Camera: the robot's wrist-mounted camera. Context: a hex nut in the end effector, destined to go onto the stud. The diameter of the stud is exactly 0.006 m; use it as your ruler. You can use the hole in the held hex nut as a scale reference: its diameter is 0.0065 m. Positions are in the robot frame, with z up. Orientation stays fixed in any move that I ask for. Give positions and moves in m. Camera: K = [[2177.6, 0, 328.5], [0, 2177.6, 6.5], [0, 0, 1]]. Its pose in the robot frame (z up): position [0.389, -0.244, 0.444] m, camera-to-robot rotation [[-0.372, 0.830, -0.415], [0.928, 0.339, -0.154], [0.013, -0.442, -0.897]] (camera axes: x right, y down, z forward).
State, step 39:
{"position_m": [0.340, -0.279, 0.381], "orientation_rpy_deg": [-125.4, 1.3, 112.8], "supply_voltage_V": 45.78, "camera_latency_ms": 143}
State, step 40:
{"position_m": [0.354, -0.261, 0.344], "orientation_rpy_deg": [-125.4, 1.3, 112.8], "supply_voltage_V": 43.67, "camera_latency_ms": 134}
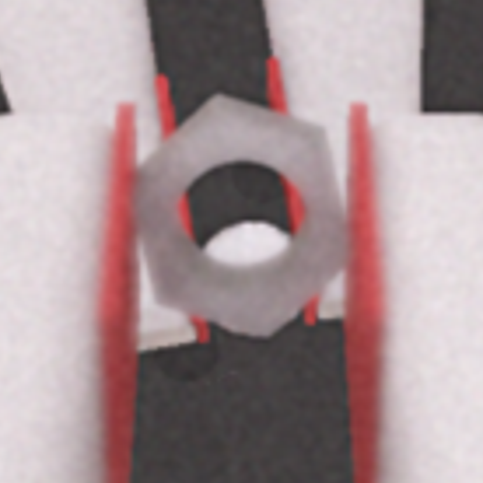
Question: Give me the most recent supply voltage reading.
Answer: 43.67 V

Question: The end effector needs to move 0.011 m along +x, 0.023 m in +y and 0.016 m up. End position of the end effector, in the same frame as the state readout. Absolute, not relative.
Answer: [0.365, -0.238, 0.360]

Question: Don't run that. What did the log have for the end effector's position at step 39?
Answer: [0.340, -0.279, 0.381]
